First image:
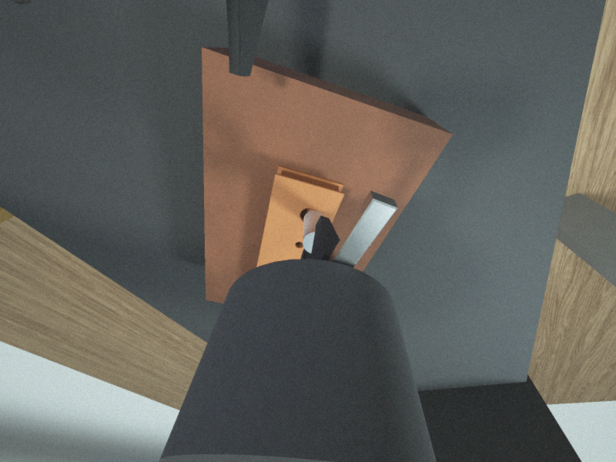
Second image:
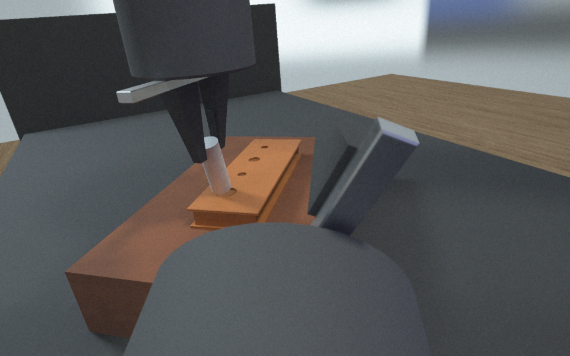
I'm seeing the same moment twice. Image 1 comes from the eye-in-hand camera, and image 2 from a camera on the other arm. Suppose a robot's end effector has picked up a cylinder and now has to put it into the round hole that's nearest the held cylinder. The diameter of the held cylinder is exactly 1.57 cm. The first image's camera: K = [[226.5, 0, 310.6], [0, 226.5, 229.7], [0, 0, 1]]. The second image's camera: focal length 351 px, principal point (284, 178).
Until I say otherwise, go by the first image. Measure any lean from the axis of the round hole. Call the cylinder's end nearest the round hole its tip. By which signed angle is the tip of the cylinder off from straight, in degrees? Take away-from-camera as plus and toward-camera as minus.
+14.8°
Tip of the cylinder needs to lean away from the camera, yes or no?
No
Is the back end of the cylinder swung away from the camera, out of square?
No
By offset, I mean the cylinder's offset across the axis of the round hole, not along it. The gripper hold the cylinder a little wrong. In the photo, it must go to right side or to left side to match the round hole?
Left side
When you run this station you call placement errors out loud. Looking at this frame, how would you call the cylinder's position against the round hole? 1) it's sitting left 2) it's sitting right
2
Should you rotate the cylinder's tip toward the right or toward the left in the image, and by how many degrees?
Toward the right, 2.8°
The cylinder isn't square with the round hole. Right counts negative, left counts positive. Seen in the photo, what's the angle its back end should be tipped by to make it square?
2.8°
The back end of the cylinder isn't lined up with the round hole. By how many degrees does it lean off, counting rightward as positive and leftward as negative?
+2.8°
